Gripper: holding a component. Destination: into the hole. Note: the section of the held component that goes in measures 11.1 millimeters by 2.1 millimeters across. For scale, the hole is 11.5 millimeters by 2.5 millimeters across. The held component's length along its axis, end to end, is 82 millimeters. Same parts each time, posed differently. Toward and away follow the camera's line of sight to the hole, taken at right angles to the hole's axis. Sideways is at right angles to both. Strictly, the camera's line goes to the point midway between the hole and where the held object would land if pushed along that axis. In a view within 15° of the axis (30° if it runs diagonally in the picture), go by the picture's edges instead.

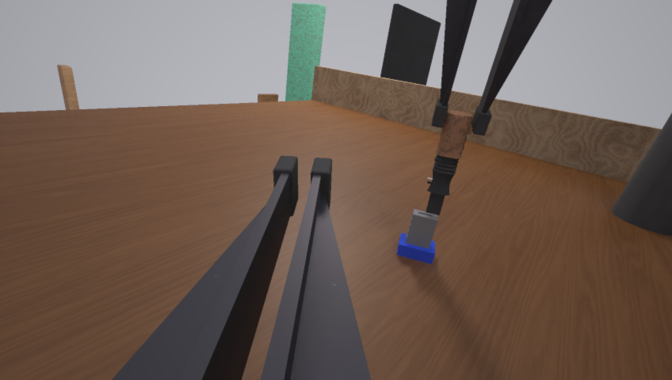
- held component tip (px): (432, 213)
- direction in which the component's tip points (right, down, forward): [-0.10, 0.90, 0.42]

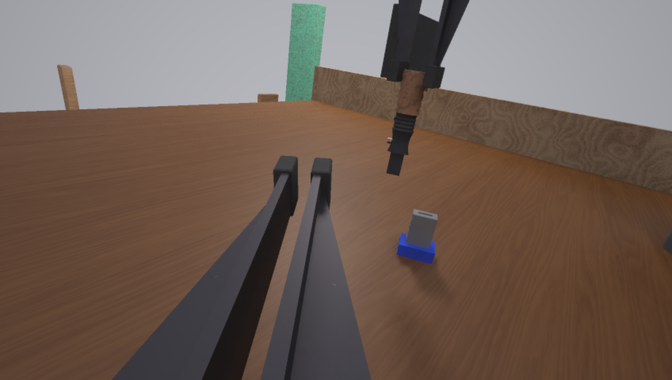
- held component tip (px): (392, 174)
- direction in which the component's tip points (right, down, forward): [-0.14, 0.91, 0.39]

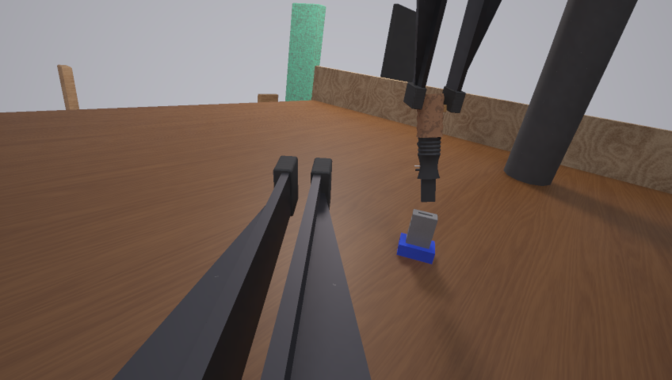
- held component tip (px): (427, 201)
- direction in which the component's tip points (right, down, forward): [0.05, 0.97, 0.24]

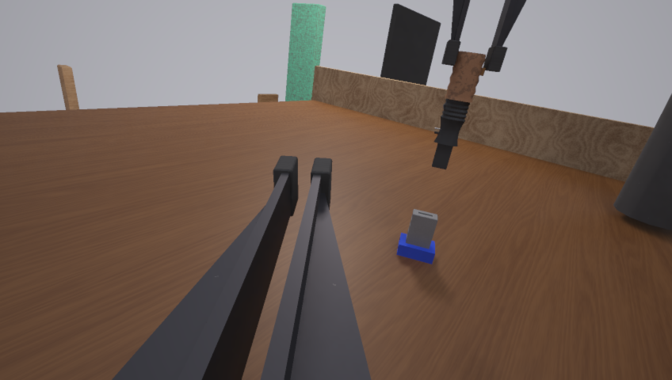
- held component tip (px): (438, 167)
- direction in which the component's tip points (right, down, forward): [-0.13, 0.91, 0.39]

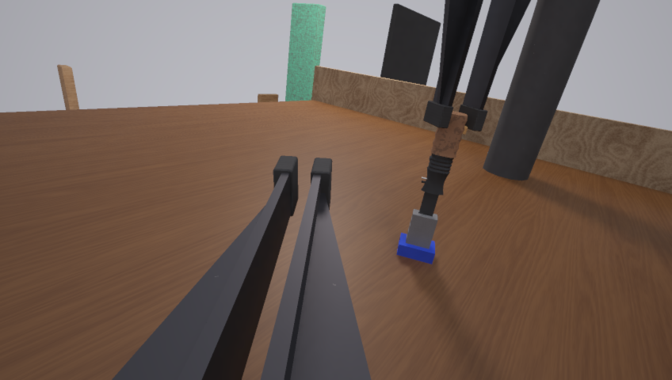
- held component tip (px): (426, 213)
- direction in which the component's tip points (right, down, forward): [-0.13, 0.91, 0.39]

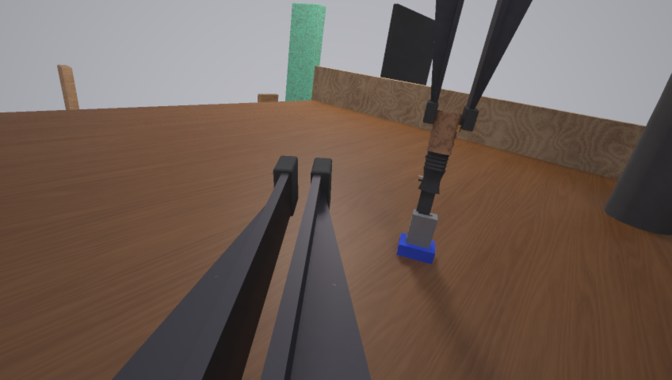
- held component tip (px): (422, 212)
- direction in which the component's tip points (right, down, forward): [-0.16, 0.94, 0.29]

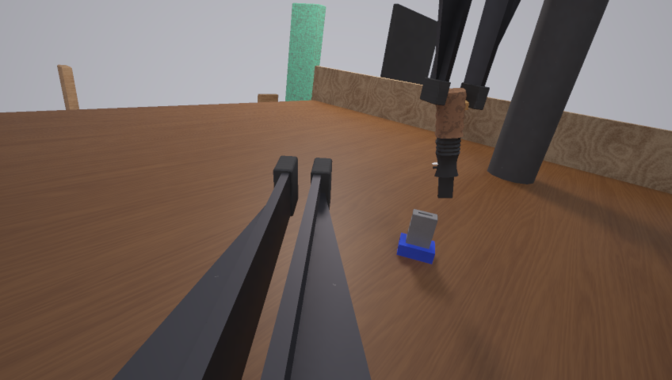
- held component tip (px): (445, 197)
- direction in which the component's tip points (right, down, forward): [0.10, 0.89, 0.44]

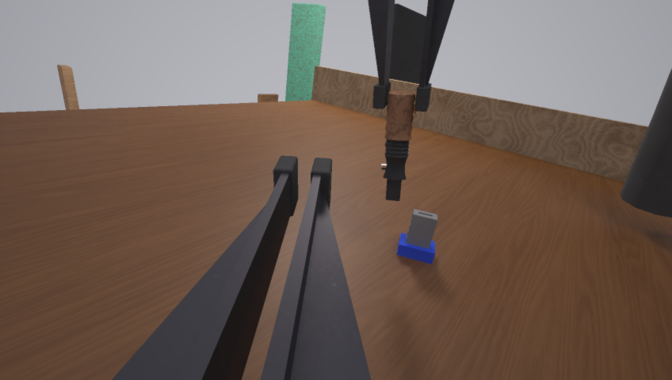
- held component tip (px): (392, 200)
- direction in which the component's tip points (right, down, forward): [0.01, 0.90, 0.44]
